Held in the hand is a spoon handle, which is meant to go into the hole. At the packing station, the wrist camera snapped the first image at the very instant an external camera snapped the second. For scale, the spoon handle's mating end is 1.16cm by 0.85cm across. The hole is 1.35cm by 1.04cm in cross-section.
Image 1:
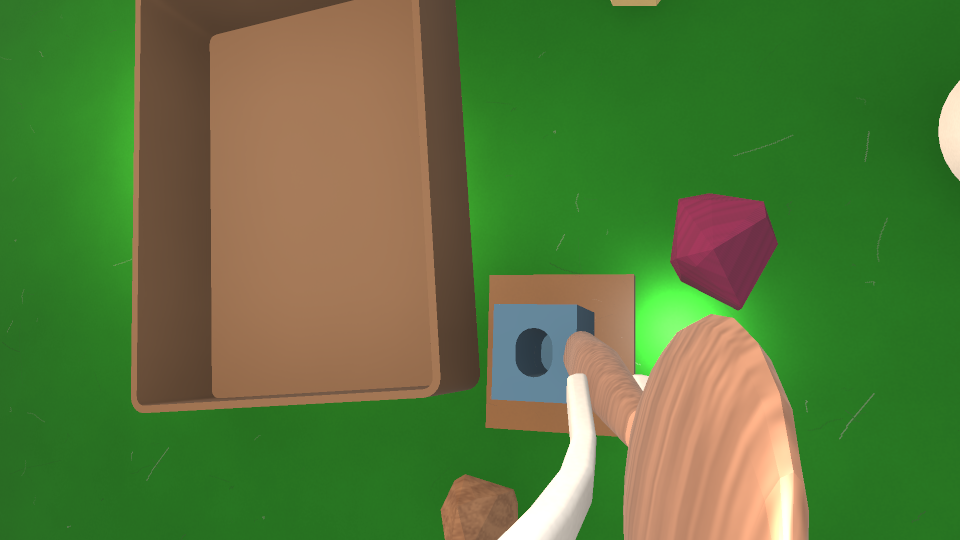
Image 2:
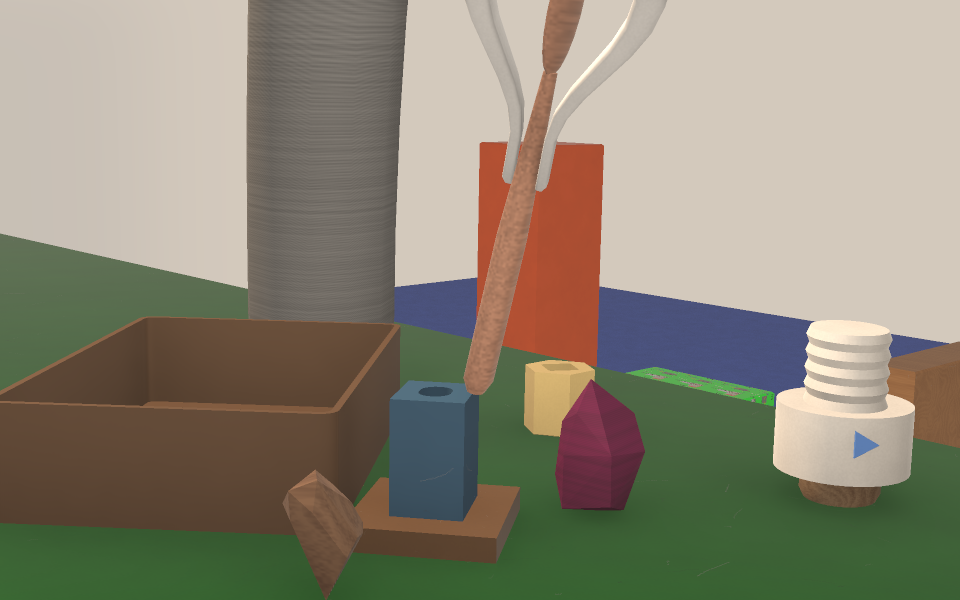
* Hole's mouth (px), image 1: (533, 352)
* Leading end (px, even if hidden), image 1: (579, 351)
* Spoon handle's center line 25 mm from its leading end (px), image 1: (587, 361)
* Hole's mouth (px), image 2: (435, 391)
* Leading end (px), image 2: (475, 391)
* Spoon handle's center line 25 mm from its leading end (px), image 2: (493, 317)
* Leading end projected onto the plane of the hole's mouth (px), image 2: (475, 393)
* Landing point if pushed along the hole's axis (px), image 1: (580, 351)

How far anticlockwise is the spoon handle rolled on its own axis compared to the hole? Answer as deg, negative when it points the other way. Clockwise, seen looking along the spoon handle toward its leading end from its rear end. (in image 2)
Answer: -11

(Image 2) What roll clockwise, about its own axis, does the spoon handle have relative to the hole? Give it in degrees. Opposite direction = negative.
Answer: +11

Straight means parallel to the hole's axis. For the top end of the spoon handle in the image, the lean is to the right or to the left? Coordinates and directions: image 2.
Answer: right

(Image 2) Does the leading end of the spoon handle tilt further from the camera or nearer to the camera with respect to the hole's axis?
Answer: Further

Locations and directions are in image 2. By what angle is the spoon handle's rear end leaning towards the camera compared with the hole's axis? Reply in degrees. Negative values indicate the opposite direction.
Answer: +7

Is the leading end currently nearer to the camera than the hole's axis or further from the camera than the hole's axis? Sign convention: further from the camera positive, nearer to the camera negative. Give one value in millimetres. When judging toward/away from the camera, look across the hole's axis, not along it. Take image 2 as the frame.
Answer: -1.8

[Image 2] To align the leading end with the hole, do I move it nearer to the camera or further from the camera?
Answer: Further

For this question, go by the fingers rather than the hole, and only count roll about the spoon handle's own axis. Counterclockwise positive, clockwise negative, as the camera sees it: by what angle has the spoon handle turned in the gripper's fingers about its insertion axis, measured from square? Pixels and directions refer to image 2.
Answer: -12°

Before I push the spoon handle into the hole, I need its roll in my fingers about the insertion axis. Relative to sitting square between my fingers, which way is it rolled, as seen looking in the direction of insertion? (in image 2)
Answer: Clockwise
